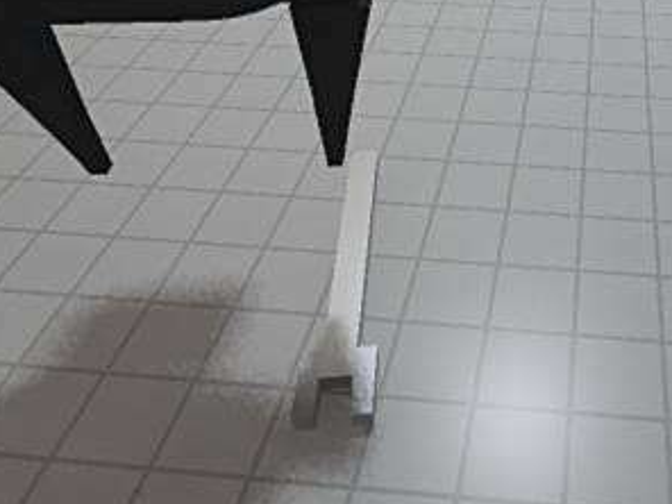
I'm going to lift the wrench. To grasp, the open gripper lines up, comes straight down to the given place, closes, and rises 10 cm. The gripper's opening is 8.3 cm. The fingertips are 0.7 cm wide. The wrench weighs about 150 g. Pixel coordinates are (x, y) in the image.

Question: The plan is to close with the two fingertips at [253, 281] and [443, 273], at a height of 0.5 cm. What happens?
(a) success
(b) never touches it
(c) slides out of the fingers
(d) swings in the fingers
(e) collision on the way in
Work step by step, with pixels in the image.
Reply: Way in: clear.
The fingers overlap it by 0.3 cm from their tips.
Width at the pads: 1.3 cm
Once gripped, the pads press on it head-on.
Weight: about 150 g
Center of mass: [350, 277], 0.1 cm horizontally from the middle of where it's gripped
The pads can hold that.
Answer: a
